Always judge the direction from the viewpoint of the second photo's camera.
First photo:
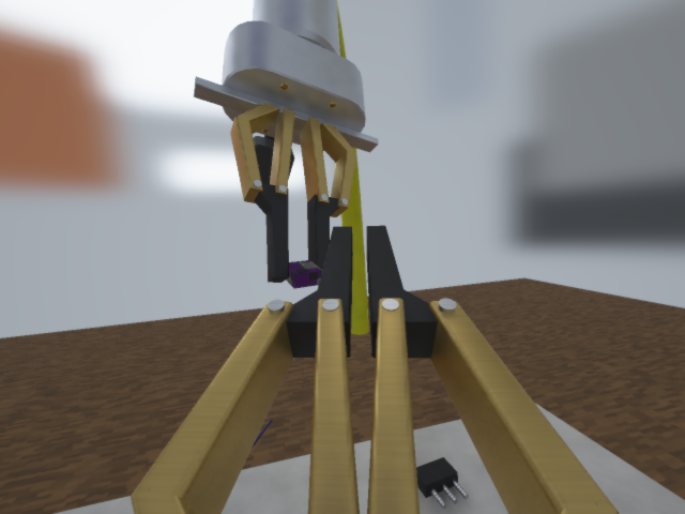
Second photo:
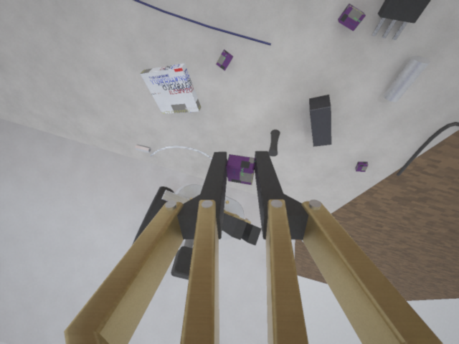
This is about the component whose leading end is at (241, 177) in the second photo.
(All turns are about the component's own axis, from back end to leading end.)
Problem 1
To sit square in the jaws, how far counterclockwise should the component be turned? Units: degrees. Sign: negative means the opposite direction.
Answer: 11.2

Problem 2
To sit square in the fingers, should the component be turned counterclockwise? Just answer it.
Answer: yes
